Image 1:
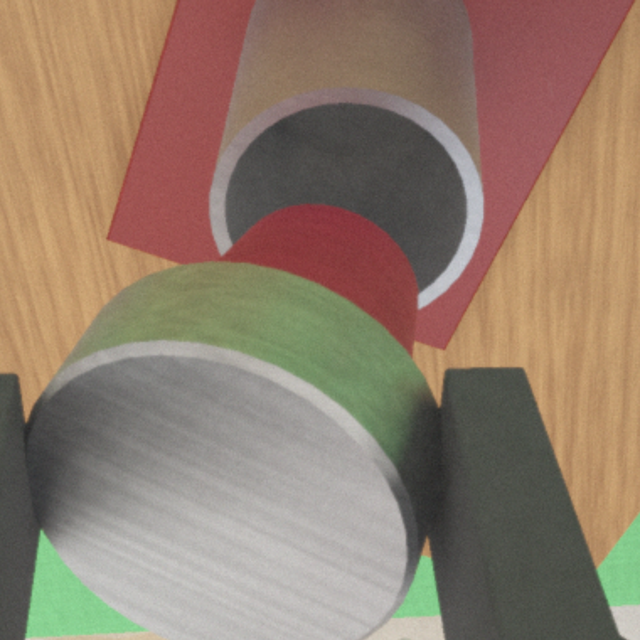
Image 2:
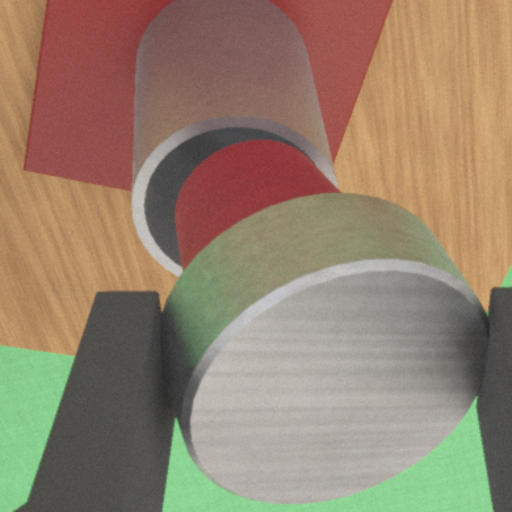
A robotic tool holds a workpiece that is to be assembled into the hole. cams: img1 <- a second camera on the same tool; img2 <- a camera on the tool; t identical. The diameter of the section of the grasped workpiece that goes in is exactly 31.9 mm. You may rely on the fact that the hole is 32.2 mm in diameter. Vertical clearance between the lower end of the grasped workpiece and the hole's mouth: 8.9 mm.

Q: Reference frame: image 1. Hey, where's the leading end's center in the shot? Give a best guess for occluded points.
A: x=323, y=290

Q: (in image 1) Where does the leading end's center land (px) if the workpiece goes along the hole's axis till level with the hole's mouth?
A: x=327, y=253

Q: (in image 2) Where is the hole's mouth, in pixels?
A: x=236, y=208

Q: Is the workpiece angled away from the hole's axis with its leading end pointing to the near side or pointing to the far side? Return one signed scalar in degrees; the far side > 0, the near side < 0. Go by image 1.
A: +1

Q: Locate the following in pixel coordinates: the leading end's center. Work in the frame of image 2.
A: x=250, y=207

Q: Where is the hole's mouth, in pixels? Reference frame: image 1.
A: x=344, y=215

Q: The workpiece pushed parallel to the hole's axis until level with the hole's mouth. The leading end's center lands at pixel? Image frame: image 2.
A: x=246, y=178

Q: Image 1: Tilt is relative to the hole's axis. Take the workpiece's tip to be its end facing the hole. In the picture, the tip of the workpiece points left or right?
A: right

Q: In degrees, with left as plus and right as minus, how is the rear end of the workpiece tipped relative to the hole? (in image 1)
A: +12°

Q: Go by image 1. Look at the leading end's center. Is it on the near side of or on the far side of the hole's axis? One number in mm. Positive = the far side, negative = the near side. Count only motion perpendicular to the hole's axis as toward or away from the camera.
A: +6.1

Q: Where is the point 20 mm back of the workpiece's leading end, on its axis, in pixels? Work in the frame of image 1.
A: x=280, y=378

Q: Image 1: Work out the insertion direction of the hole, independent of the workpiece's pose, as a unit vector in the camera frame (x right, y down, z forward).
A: [0.10, -0.67, 0.73]

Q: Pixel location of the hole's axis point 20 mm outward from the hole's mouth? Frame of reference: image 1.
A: x=338, y=301

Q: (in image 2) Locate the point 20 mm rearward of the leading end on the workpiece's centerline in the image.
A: x=286, y=280

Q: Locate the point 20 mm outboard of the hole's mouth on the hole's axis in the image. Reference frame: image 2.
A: x=243, y=278

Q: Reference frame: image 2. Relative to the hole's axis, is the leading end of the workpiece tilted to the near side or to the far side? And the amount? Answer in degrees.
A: 1° to the near side

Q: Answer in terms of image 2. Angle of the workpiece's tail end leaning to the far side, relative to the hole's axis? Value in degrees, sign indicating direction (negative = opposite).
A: +1
